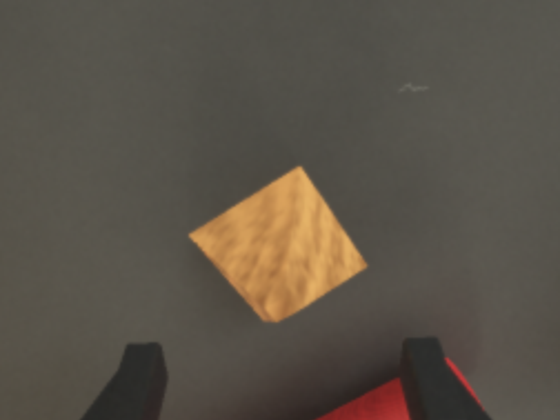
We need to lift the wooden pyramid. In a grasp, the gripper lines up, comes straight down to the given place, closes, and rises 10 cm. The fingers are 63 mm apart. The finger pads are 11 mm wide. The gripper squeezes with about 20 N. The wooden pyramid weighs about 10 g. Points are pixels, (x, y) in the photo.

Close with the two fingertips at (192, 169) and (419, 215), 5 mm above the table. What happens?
It slips out of the fingers as they lift.
